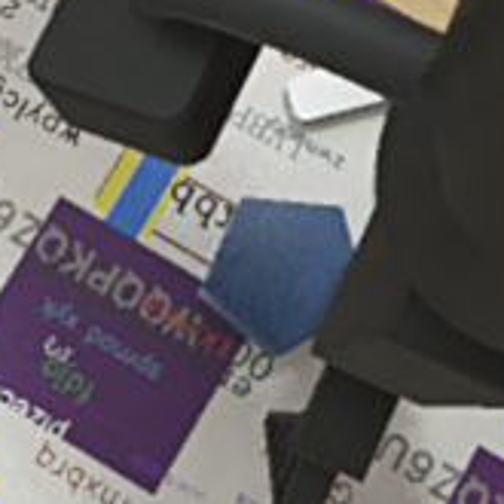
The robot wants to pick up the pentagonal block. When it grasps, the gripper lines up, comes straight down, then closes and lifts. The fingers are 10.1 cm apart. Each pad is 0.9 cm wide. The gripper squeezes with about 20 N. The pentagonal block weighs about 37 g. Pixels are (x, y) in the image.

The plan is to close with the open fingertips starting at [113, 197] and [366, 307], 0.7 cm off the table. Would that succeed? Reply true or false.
true
